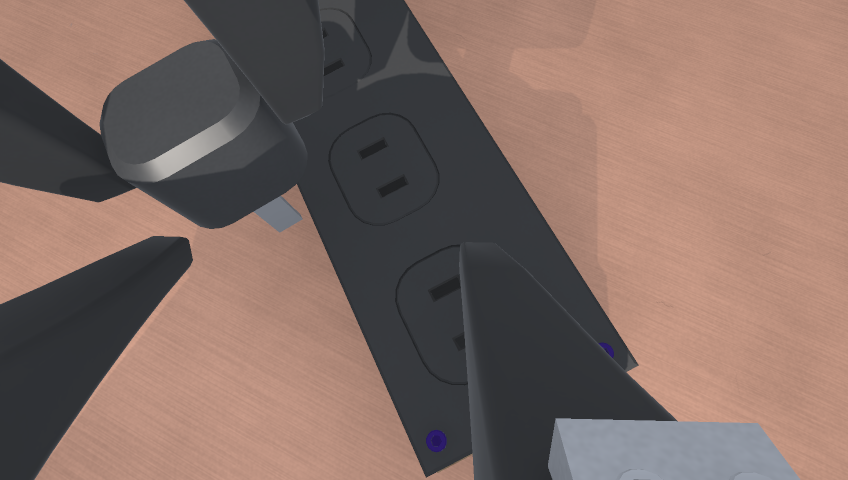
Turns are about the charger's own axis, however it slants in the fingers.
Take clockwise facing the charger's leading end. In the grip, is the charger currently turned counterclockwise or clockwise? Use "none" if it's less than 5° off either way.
Clockwise
